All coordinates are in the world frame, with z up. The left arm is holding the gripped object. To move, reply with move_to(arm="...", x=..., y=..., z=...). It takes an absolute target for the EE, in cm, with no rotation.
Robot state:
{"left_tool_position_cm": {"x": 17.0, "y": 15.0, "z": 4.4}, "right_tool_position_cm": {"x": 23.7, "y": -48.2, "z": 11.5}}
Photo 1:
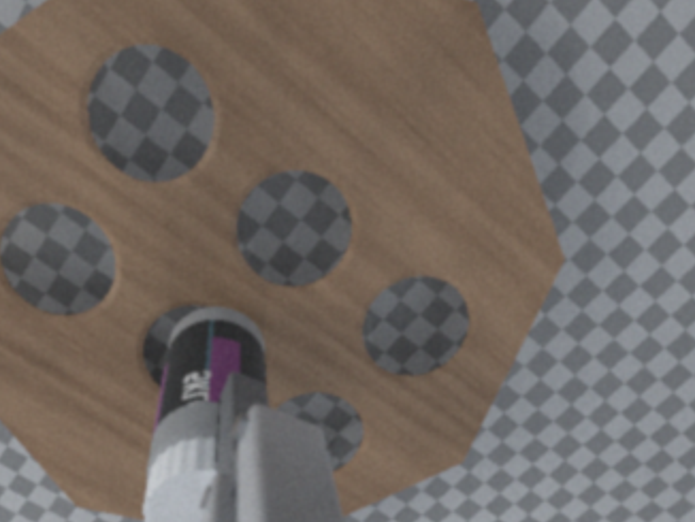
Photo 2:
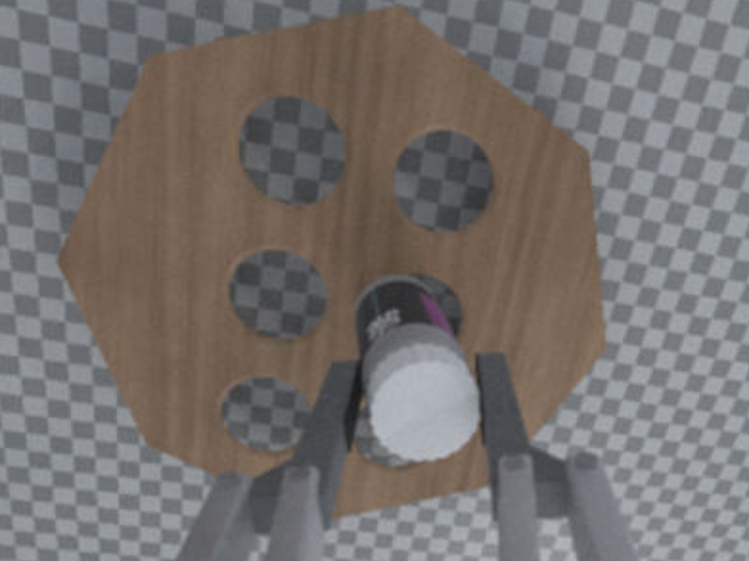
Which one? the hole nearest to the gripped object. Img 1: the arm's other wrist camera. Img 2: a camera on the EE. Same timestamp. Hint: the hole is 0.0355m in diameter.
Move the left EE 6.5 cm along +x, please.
move_to(arm="left", x=23.5, y=15.0, z=4.4)
